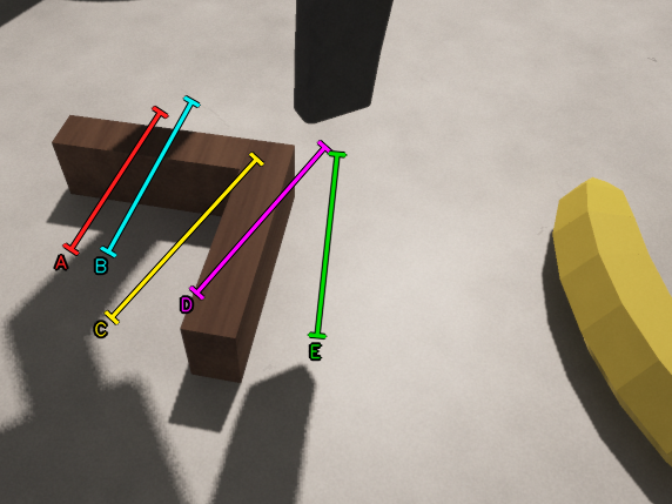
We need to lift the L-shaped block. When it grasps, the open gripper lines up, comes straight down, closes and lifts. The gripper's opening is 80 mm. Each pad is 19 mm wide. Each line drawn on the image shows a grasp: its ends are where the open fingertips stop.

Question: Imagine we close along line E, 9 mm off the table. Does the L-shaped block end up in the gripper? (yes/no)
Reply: no
